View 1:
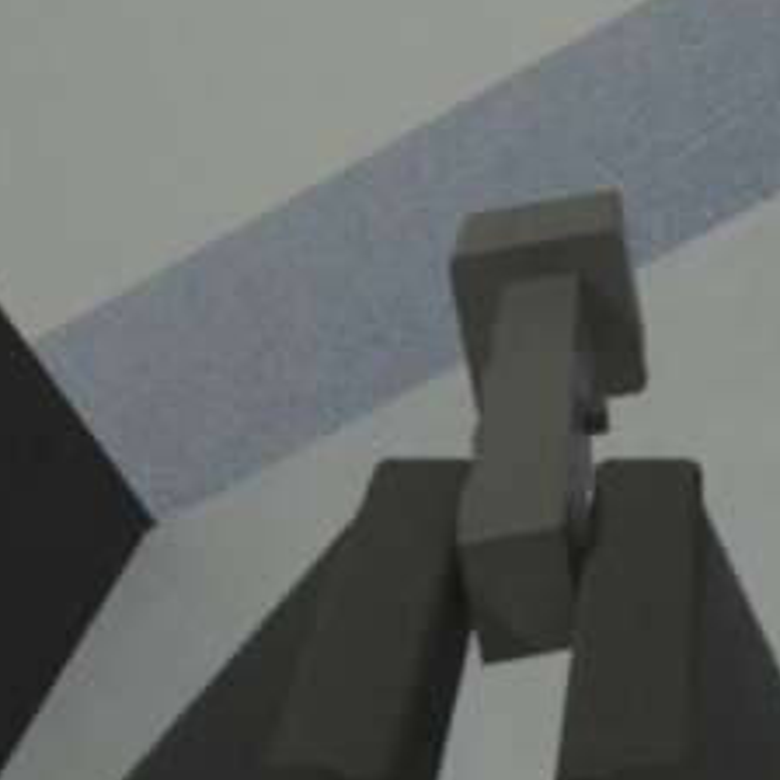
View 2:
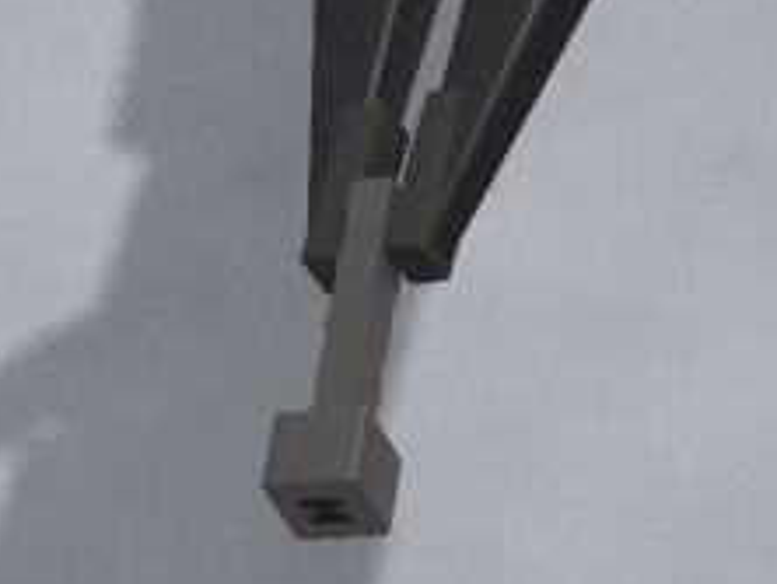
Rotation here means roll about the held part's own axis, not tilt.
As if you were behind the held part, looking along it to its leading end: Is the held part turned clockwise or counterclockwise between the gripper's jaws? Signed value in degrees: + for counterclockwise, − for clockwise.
9
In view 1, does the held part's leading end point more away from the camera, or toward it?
Away
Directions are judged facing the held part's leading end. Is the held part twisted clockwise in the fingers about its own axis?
Yes
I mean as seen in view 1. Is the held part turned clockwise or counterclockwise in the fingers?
Counterclockwise
